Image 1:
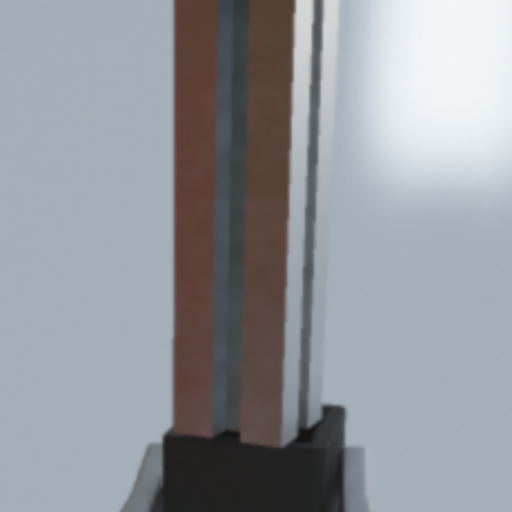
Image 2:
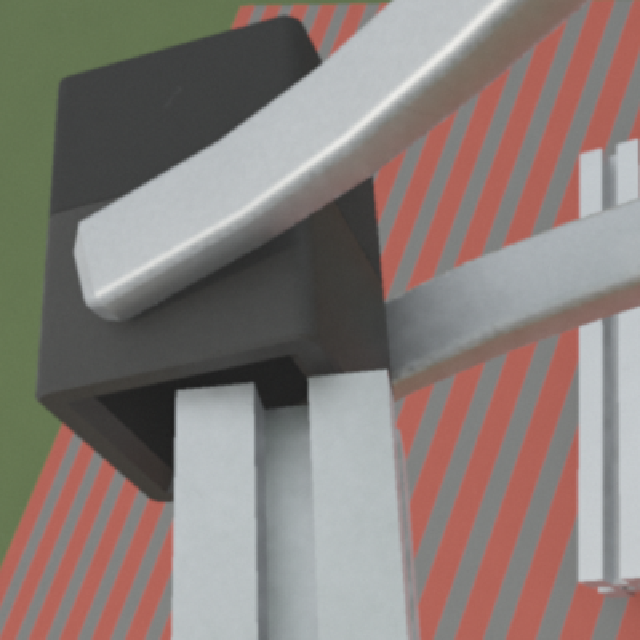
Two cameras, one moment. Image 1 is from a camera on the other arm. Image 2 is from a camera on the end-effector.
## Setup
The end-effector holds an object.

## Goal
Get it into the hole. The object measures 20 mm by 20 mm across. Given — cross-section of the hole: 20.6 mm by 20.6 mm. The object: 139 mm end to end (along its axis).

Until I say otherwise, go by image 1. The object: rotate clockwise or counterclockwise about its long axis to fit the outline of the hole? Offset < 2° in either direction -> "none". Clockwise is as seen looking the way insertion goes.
counterclockwise
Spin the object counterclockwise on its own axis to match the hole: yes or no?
yes
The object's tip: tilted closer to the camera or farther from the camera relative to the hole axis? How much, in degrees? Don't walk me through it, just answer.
1° closer
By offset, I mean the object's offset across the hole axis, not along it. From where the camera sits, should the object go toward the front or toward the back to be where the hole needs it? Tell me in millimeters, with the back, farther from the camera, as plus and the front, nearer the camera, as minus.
+7.3 mm
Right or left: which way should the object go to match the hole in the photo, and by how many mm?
Right, 1.9 mm
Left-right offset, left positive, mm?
1.9 mm
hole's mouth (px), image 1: [260, 419]
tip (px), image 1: [249, 425]
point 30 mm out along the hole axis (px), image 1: [264, 257]
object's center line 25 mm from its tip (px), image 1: [252, 285]
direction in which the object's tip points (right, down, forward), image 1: [-0.05, 0.97, 0.25]
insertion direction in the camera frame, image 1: [-0.05, 0.96, 0.26]
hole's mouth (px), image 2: [225, 429]
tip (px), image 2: [297, 426]
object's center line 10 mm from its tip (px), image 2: [300, 521]
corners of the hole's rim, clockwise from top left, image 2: [87, 406], [286, 364], [353, 451], [174, 485]
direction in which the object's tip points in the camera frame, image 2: [-0.03, -0.83, 0.55]
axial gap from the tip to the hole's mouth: 1.1 mm
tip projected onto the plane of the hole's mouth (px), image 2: [296, 417]
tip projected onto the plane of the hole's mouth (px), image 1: [249, 430]
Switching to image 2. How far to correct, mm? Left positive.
7.2 mm
